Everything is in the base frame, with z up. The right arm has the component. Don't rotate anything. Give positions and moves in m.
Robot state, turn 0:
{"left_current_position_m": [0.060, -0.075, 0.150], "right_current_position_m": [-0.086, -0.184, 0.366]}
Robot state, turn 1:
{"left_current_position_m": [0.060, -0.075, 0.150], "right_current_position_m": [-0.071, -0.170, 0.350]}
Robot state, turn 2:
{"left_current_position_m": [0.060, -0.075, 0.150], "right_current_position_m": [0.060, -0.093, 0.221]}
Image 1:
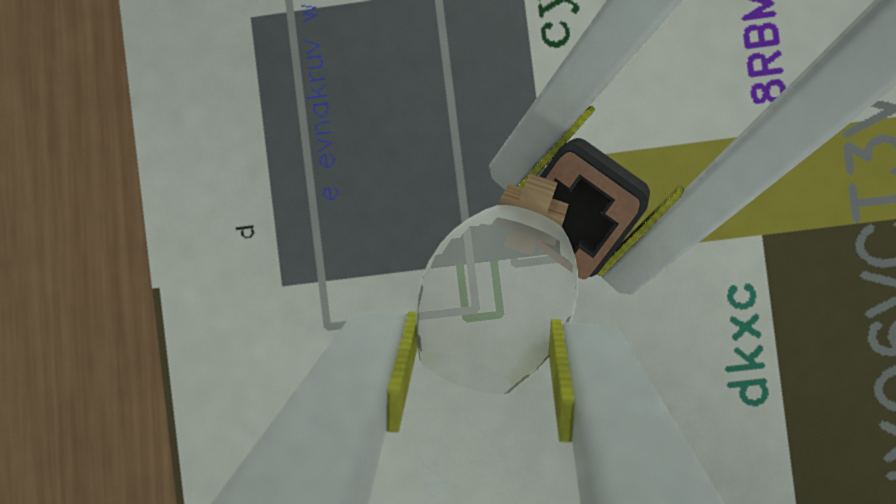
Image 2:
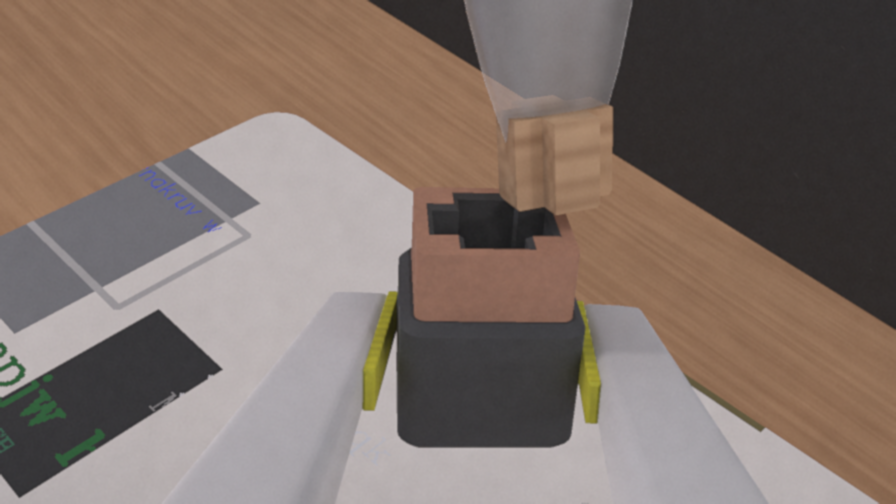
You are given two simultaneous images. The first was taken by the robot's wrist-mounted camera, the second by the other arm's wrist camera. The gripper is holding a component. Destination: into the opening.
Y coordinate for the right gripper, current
-0.093 m
